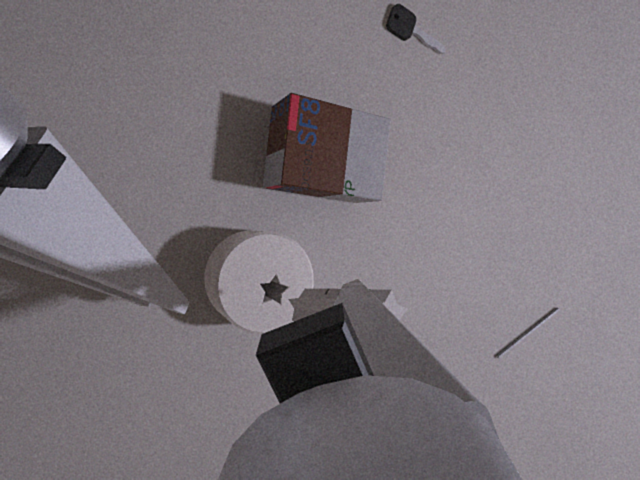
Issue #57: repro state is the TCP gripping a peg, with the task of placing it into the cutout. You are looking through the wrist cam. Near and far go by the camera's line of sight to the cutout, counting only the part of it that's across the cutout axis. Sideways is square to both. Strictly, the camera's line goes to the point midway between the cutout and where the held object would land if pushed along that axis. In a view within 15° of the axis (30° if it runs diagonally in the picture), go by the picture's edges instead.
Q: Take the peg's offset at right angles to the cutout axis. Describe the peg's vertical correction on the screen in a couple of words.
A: Move it up

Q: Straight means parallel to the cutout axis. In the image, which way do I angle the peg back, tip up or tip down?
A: Tip up

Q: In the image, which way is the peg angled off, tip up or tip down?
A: Tip down

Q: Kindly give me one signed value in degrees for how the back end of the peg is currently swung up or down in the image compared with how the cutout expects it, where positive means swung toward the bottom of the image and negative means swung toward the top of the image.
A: -9°

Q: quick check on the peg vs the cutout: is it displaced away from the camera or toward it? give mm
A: away from the camera, 1.7 mm

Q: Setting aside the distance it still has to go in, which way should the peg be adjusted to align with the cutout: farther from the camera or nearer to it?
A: Nearer

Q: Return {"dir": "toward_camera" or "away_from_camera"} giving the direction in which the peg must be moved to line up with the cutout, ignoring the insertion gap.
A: {"dir": "toward_camera"}
